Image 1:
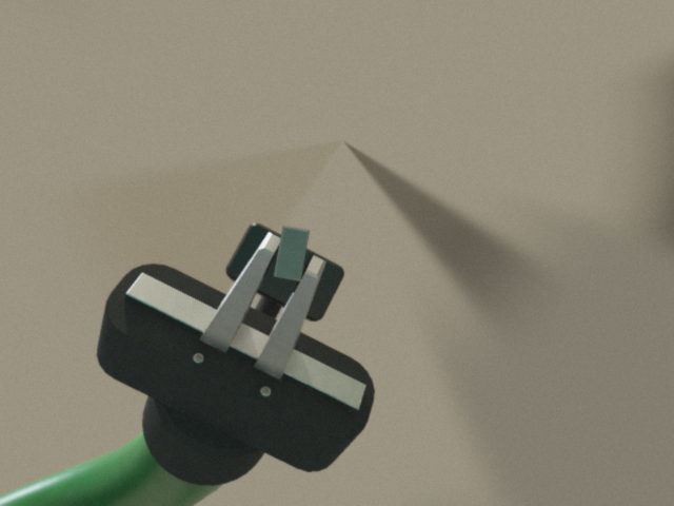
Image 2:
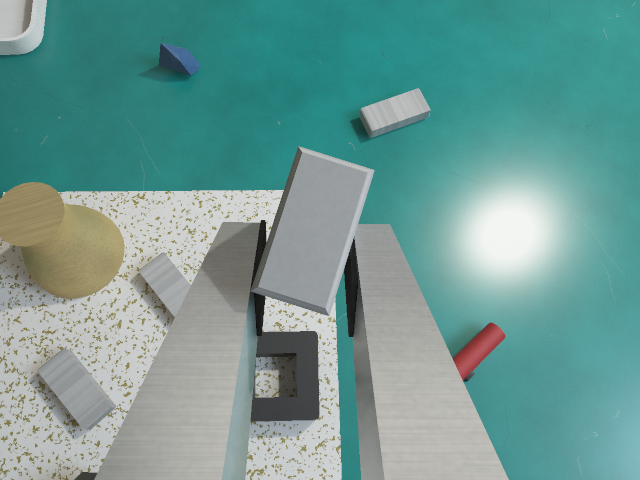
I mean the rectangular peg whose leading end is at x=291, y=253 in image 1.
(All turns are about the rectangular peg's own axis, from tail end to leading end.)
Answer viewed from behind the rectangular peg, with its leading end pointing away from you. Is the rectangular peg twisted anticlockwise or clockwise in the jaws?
clockwise
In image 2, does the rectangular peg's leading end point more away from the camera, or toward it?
away
